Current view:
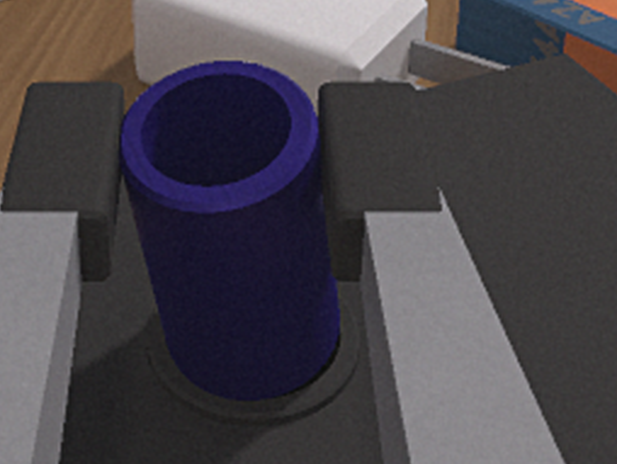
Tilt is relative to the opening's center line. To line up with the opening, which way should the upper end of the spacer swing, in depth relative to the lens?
Away from the lens

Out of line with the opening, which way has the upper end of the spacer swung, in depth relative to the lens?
Toward the lens

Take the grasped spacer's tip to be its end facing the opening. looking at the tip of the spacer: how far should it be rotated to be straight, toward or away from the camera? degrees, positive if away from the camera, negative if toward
-11°

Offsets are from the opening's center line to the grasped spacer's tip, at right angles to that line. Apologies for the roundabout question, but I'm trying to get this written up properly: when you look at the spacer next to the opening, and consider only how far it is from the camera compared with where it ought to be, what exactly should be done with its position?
Move it farther from the camera

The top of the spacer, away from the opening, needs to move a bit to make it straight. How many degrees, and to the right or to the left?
7° to the right

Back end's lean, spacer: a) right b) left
b

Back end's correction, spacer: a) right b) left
a
